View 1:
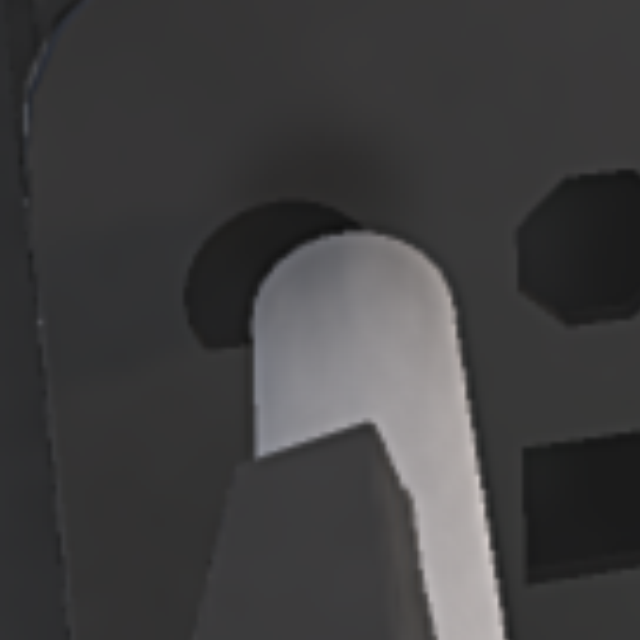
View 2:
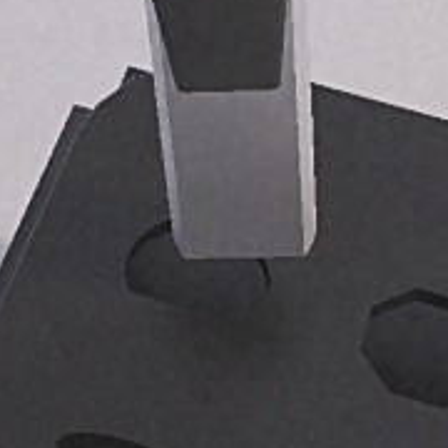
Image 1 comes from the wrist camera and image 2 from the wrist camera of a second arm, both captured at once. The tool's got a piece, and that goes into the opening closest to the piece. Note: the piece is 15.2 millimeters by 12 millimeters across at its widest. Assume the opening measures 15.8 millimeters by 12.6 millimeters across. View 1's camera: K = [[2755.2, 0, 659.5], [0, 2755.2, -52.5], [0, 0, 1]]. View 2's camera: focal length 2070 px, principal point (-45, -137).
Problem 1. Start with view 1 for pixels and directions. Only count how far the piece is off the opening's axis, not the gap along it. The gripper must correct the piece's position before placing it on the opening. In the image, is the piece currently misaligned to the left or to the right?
To the right
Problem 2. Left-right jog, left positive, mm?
4.4 mm
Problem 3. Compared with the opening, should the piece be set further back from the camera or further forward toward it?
Further back
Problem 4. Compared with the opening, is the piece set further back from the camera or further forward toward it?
Further forward
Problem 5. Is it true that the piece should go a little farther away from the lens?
Yes
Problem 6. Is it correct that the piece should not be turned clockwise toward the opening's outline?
No
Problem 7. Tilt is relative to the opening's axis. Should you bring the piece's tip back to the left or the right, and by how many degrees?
The left, 7°
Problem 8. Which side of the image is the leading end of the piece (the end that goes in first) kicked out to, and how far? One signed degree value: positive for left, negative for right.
-7°
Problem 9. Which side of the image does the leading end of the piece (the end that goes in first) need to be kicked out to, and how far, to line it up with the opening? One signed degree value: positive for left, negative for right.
7°
